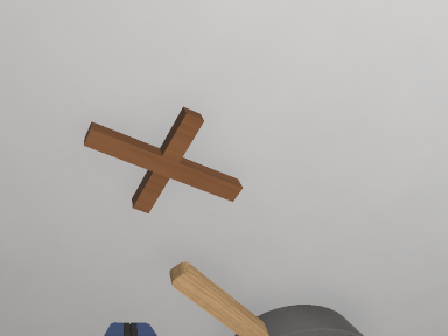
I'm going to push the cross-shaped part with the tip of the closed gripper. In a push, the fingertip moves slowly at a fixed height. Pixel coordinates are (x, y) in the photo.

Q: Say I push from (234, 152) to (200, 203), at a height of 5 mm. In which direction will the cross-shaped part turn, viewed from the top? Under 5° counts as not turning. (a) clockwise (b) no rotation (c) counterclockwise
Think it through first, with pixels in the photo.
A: In the photo, it goes mostly down.
The center of mass is at (165, 163).
The push's line passes right of the center of mass.
Pushing down, right of the center of mass, turns it clockwise.
Answer: a
